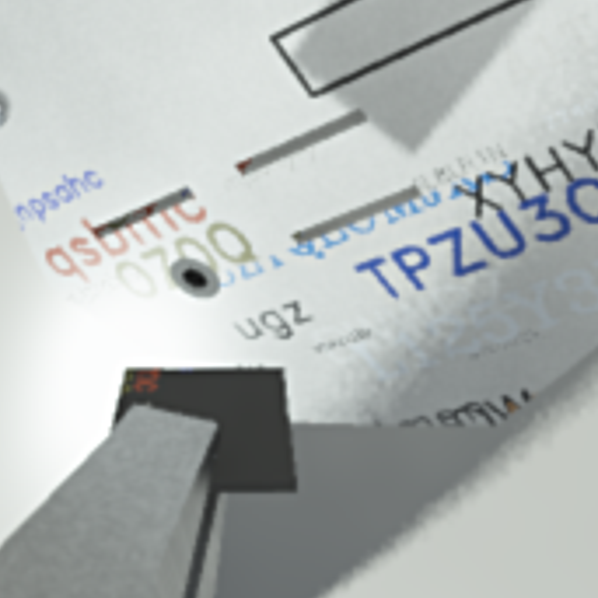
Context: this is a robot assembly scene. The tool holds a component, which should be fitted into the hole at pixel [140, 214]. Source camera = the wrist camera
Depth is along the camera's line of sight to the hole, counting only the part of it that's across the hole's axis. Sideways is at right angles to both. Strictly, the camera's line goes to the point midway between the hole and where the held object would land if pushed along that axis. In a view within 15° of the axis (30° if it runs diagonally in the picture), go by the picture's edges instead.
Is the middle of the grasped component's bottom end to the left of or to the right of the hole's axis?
Right

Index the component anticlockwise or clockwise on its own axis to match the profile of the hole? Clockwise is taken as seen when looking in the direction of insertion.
Anticlockwise

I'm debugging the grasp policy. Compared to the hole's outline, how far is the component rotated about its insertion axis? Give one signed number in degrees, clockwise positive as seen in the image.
35°

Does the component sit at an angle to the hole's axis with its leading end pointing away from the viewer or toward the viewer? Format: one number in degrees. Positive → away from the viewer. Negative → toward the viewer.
+29

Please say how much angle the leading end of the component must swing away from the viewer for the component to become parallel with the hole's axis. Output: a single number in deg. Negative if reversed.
-29

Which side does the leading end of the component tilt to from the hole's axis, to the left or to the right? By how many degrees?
Left, 5°
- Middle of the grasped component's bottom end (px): [204, 373]
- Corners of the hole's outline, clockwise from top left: [89, 229], [187, 185], [196, 197], [98, 240]
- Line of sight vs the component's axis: 26°
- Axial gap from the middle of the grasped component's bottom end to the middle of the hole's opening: 23 mm
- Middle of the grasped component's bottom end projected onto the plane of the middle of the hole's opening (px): [249, 270]
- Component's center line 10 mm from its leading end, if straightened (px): [183, 423]
